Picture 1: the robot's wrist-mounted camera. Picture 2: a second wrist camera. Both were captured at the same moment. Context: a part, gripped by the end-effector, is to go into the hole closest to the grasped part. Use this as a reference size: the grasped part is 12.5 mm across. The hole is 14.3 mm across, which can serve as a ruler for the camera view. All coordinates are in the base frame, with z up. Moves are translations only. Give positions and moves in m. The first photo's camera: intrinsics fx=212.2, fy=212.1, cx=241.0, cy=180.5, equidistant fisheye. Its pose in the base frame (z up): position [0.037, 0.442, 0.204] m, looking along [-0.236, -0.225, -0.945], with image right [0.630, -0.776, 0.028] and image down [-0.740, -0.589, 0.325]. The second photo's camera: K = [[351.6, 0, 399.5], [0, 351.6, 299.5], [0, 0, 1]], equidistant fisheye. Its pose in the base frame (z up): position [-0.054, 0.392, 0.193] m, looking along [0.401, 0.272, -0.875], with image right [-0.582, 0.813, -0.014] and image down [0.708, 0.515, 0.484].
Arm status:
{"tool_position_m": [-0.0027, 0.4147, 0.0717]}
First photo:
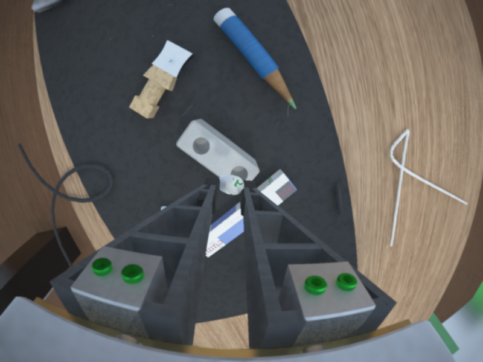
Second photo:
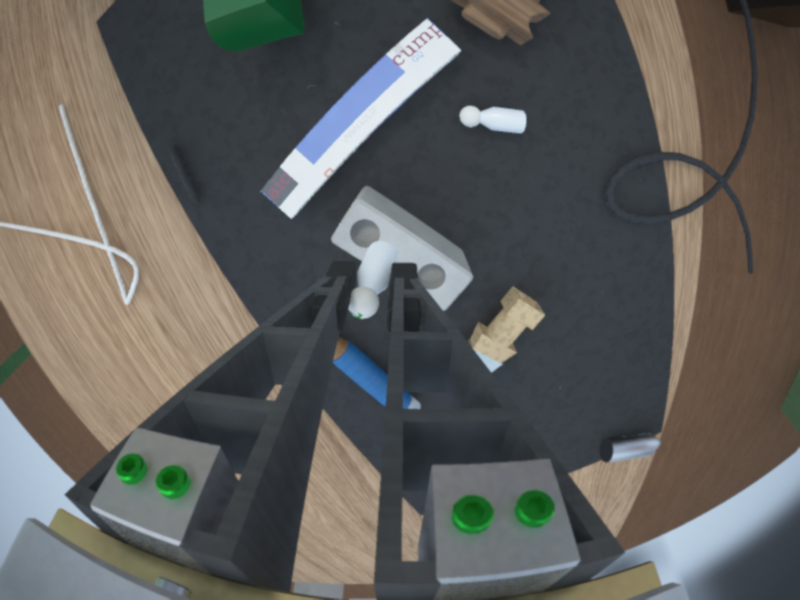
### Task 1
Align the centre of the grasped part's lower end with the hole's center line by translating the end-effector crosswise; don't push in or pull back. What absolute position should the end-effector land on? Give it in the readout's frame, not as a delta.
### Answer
[0.0030, 0.4064, 0.0717]
